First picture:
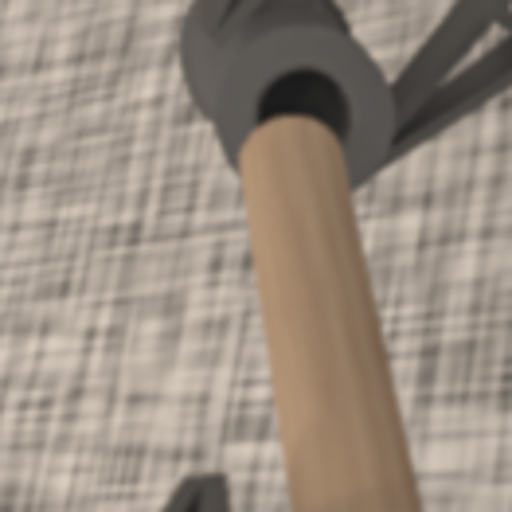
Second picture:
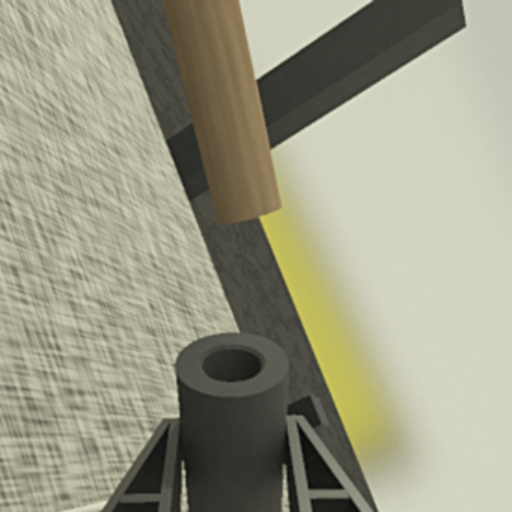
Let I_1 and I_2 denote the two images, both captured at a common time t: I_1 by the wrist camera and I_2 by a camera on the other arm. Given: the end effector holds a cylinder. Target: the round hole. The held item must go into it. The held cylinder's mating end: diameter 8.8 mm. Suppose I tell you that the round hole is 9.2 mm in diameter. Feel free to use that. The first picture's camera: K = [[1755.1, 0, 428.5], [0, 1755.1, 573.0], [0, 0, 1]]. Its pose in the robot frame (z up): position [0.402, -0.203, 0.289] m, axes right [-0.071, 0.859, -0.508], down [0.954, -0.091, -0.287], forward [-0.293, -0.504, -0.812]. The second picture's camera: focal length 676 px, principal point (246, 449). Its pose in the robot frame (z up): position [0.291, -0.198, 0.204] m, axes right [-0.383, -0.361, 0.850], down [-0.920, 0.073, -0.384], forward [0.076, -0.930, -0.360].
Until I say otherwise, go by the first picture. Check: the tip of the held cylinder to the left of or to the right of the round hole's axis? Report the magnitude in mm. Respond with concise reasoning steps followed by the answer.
Tip at (291, 163), round hole at (305, 118)
Gap along the axis ≈ 22.0 mm
Pushed straight in, it lands at (268, 117)
Its miss has a component of 37.5 px left
Scale that way ≈ 10.41 px/mm
Offset = 37.5 / 10.41 = 3.6 mm
Answer: Left, 3.6 mm
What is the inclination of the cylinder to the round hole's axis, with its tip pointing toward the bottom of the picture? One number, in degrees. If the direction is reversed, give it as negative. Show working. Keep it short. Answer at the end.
Tip at (291, 163)
30 mm back along its center line: (333, 383)
If it were straight, that would be at (335, 249)
The difference has a component of 141.0 px toward the bottom of the picture
At about 13.7 px/mm, that's 141.0 / 13.7 = 10.3 mm
Its tail end leans asin(10.3 / 30) = 20° that way, so its tip points toward the top of the picture
Answer: -20
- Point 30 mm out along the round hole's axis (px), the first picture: (346, 183)
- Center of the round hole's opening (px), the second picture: (231, 362)
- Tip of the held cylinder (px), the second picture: (249, 214)
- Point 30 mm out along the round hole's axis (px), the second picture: (227, 158)
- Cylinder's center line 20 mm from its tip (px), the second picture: (211, 45)
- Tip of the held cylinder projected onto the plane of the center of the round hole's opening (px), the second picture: (249, 353)
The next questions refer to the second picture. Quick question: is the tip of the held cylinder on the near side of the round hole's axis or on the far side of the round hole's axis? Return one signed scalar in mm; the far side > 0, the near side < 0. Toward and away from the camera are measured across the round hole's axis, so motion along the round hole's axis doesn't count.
+2.3
